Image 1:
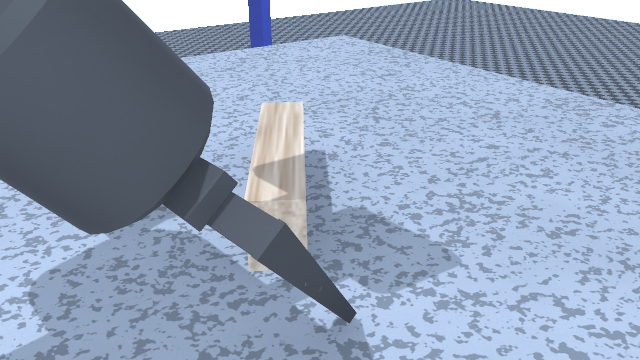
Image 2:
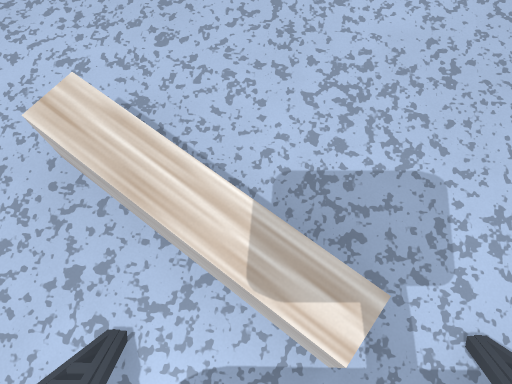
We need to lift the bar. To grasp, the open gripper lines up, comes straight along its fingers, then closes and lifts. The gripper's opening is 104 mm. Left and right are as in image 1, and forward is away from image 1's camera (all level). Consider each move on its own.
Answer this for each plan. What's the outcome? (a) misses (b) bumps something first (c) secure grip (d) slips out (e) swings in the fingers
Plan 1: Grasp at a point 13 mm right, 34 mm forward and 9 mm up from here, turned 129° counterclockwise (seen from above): d
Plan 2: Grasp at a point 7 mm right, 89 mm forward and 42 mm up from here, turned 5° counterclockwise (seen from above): a
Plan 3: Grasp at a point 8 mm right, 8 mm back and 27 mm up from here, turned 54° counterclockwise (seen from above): a
